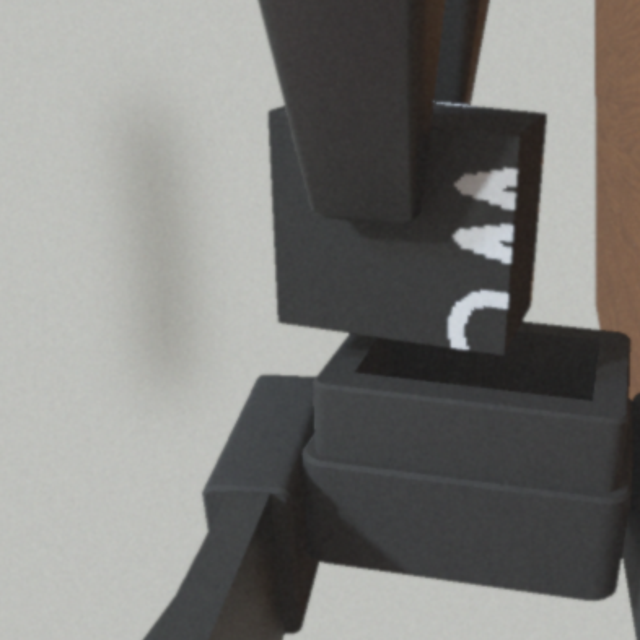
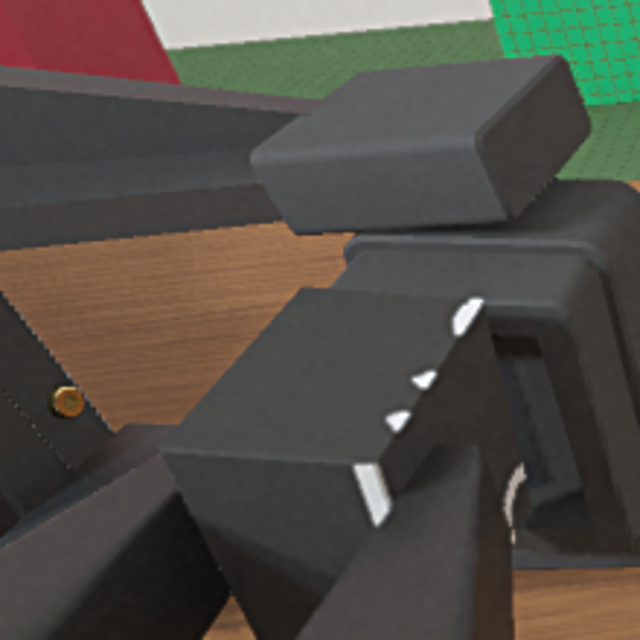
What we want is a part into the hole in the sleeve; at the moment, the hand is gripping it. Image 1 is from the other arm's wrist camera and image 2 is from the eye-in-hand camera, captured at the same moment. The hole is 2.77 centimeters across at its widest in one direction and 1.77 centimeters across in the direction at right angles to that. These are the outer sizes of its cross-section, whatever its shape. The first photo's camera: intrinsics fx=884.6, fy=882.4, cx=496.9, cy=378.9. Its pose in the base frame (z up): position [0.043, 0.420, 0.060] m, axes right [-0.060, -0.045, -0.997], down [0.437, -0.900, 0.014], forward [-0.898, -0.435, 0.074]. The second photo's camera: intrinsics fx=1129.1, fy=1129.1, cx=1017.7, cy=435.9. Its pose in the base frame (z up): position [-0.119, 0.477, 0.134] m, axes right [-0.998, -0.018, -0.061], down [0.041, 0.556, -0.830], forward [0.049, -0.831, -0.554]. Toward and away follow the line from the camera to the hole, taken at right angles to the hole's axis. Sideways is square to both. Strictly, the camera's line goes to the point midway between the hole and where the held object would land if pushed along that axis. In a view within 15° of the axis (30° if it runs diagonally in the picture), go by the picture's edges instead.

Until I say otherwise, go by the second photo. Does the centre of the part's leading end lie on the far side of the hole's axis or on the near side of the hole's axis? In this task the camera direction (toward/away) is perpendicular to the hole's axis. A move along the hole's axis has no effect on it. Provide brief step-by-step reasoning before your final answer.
The second photo: leading end at [426, 402], hole at [487, 438]
The first photo: leading end at [410, 315], hole at [484, 355]
Let g be the gap along the axis, d the offset away from the second photo's camera, and s the offset to the right in the second photo
s ≈ -6.8 mm
In the second photo it looks -0.7 mm out along the axis: 0.72 g + 0.69 d + 0.02 s = -0.7
In the first photo it looks 4.3 mm out along the axis: 0.91 g - 0.29 d + 0.29 s = 4.3
Solving: g = 5.0 mm, d = -6.0 mm
Answer: near side
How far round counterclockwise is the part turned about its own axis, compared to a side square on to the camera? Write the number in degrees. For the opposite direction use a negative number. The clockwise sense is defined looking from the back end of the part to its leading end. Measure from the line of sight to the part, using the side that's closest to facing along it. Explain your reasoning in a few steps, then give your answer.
Across its leading end, its midline runs from [343, 396] to [509, 408]
Square to the camera, that would run from [345, 360] to [504, 441]
So it's rolled about 34° counterclockwise
Answer: 34
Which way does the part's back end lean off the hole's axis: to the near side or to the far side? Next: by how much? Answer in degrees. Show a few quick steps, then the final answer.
Leading end at [426, 402]
20 mm back along its center line: [336, 542]
If it were straight, that would be at [332, 543]
The difference has a component of 1.7 px to the near side
At about 7.23 px/mm, that's 1.7 / 7.23 = 0.2 mm
Its back end leans asin(0.2 / 20) = 1° that way, so its leading end points to the far side
Answer: near side, 1°
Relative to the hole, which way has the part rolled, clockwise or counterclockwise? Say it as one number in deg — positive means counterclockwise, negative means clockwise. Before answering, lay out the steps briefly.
Across its leading end, its midline runs from [343, 396] to [509, 408]
Matched to the hole, that would run from [345, 401] to [508, 403]
So it's rolled about 4° clockwise
Answer: -4
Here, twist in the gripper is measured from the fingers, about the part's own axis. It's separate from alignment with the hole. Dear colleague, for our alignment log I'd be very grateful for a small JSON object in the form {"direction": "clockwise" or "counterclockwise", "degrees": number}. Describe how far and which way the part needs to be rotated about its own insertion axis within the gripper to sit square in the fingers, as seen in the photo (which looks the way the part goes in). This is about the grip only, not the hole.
{"direction": "counterclockwise", "degrees": 4}
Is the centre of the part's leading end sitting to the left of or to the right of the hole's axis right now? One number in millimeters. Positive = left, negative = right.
6.8
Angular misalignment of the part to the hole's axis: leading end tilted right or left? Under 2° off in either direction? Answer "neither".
neither
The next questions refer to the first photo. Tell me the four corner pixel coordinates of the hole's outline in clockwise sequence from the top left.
[392, 316], [600, 340], [593, 401], [353, 372]
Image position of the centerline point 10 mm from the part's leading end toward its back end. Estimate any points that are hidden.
[412, 233]
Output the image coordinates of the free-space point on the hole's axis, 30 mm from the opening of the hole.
[499, 103]
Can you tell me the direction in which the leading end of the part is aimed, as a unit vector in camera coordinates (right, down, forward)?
[-0.06, 0.90, 0.42]
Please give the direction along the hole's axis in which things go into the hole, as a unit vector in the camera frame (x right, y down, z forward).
[-0.06, 0.90, 0.44]
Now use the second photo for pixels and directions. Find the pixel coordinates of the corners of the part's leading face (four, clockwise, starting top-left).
[303, 284], [483, 298], [532, 502], [377, 492]
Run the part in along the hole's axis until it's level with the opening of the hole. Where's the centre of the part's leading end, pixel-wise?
[446, 372]
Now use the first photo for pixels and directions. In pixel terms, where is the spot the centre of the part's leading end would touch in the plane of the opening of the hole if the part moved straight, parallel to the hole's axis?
[409, 353]
